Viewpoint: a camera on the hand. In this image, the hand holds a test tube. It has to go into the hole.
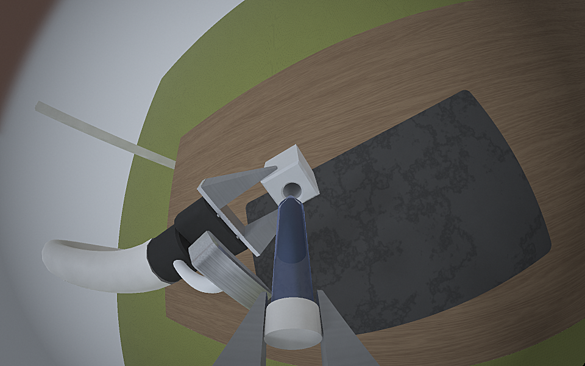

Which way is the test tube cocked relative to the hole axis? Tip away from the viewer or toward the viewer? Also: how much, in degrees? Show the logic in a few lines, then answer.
Tip at (290, 198)
50 mm back along its center line: (291, 239)
If it were straight, that would be at (292, 239)
The difference has a component of 0.2 px toward the viewer
At about 1.29 px/mm, that's 0.2 / 1.29 = 0.2 mm
Its back end leans asin(0.2 / 50) = 0° that way
Final answer: 0°
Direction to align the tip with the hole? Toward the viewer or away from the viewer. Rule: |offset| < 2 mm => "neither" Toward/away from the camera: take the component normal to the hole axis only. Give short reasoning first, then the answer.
Tip at (290, 198), hole at (292, 192)
Gap along the axis ≈ 47.9 mm
Pushed straight in, it lands at (289, 174)
Its miss has a component of 18.2 px toward the viewer
Scale that way ≈ 0.9 px/mm
Offset = 18.2 / 0.9 = 20.2 mm
Final answer: Away
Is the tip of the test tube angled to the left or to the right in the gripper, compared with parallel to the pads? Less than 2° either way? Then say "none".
none
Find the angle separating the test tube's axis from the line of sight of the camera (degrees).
29°
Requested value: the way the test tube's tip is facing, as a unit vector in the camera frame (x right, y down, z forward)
[0.00, -0.42, 0.91]
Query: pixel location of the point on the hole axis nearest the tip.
(293, 219)
